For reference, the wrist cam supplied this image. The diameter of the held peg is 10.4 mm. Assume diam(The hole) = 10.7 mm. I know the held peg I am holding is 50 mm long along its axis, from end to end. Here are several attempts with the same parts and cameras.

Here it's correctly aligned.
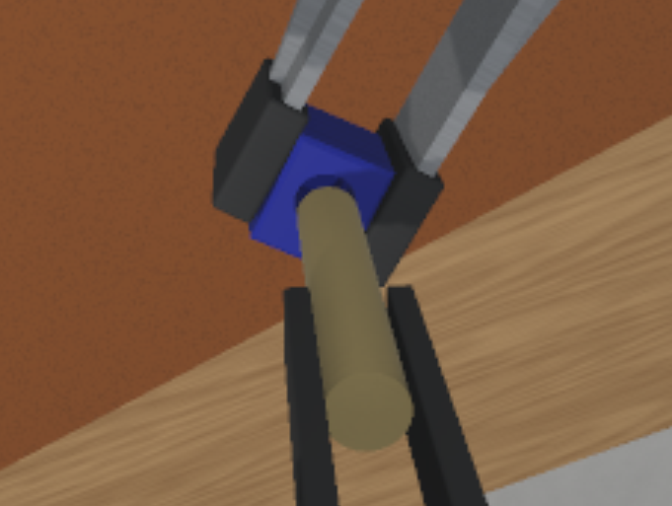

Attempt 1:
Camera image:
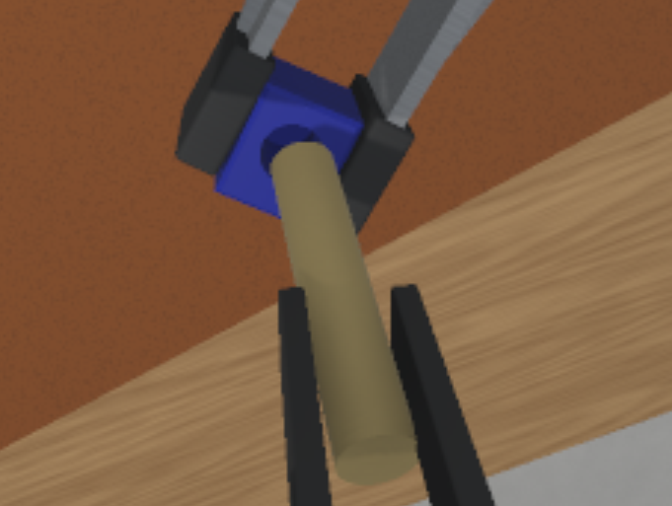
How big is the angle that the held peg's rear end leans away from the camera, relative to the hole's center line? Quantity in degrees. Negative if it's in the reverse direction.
+21
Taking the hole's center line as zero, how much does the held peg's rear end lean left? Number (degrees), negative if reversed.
-4
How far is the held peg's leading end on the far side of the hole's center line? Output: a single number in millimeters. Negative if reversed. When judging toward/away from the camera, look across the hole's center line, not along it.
+0.3
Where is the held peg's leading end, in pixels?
[302, 165]
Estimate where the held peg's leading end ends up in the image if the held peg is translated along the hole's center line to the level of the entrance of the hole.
[300, 154]

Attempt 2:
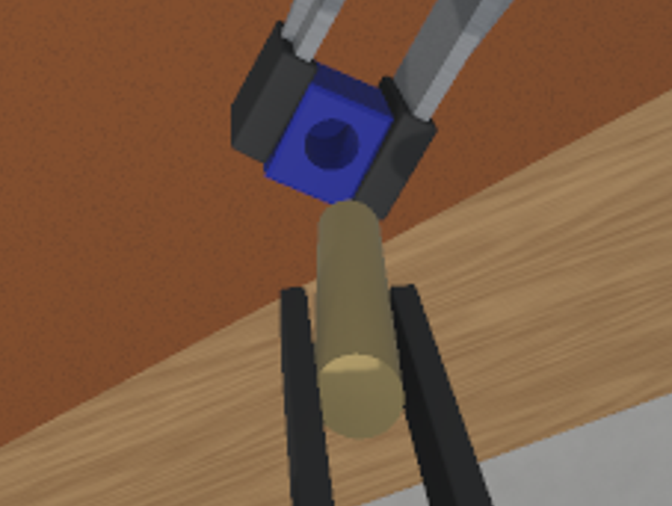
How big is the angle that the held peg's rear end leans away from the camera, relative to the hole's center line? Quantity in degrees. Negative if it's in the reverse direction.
-6
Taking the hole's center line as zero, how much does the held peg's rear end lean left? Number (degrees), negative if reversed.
+4
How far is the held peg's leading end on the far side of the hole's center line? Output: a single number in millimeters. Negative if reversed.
+4.7
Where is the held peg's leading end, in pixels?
[348, 229]
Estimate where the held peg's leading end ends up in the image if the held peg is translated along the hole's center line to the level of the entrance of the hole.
[333, 167]

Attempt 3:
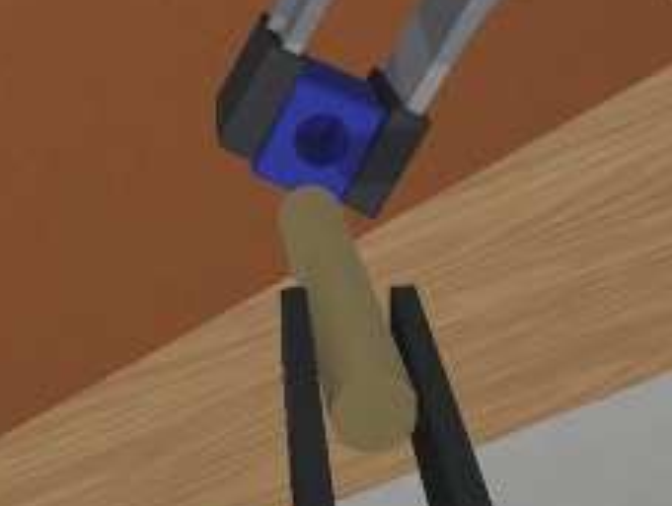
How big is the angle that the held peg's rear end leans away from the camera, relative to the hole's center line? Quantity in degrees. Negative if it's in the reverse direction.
+1
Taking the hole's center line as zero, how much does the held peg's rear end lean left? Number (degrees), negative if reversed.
-2
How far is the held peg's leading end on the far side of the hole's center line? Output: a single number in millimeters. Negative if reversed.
+3.7
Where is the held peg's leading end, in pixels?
[309, 213]
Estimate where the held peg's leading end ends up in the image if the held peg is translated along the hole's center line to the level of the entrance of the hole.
[297, 166]

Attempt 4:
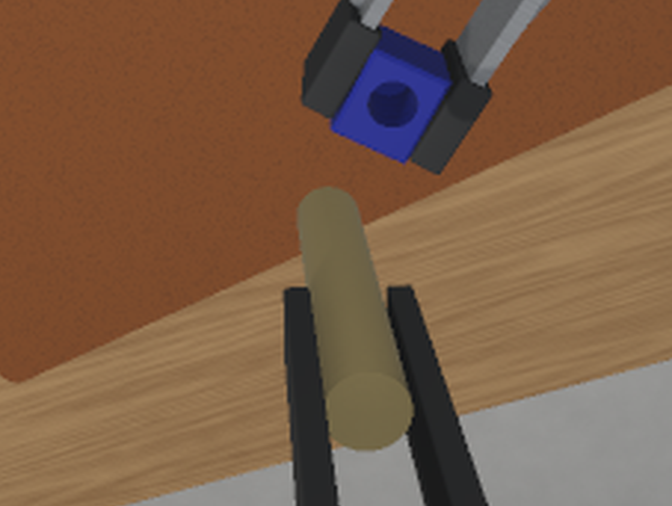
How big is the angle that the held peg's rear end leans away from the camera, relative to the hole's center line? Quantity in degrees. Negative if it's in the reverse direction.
-4
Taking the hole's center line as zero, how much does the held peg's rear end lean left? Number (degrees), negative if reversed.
-6
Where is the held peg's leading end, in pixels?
[327, 215]
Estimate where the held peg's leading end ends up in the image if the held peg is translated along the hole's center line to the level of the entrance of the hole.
[330, 106]

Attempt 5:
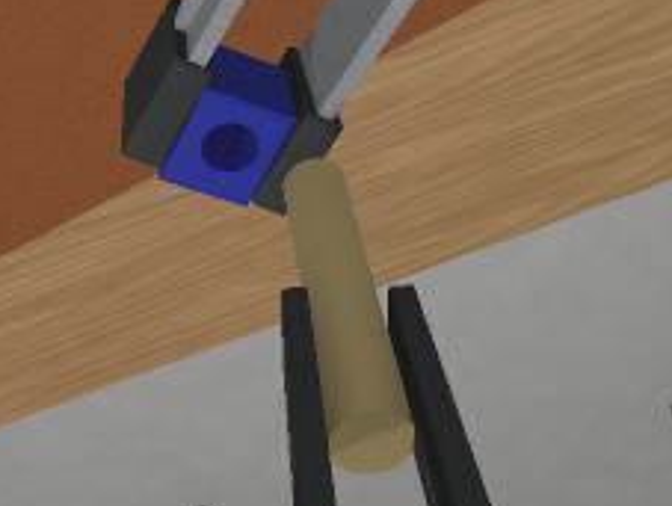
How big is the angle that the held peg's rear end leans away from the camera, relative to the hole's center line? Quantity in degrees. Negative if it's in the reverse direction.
-2
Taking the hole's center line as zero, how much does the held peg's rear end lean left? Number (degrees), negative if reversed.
+1
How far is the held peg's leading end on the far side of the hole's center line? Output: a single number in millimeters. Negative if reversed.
-0.7
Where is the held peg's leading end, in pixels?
[314, 184]
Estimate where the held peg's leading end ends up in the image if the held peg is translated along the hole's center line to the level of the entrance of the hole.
[301, 131]

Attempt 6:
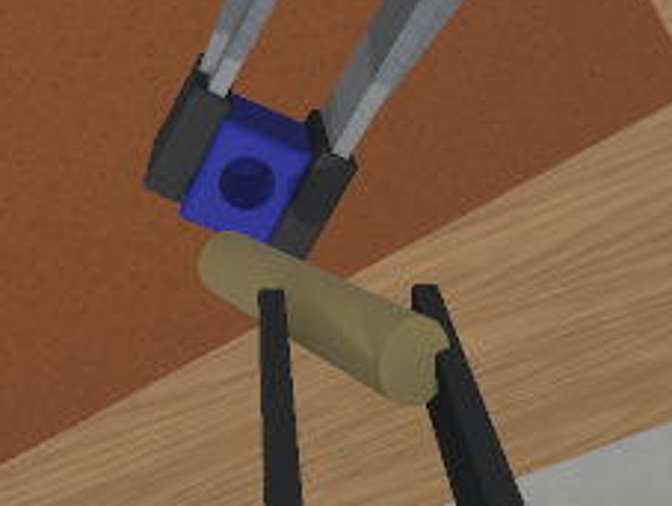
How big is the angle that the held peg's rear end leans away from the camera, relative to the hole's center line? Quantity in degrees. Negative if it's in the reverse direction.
-13
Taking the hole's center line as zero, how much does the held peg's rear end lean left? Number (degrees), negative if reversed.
-27
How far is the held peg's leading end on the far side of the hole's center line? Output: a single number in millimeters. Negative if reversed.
+4.7
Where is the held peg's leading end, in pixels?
[227, 262]
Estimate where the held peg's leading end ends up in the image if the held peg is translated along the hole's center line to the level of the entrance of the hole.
[228, 206]

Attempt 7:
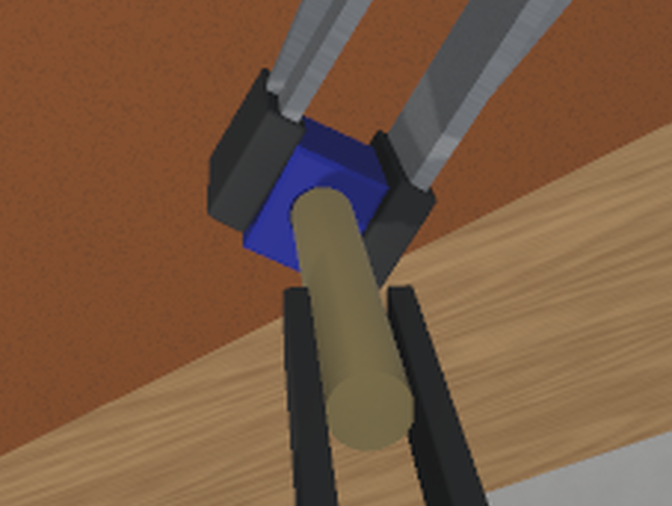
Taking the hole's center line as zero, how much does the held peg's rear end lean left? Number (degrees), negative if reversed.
-1
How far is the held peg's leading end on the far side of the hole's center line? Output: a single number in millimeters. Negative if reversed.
-2.5
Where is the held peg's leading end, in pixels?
[322, 216]
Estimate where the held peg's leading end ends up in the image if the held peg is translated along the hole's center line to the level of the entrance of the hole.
[319, 200]
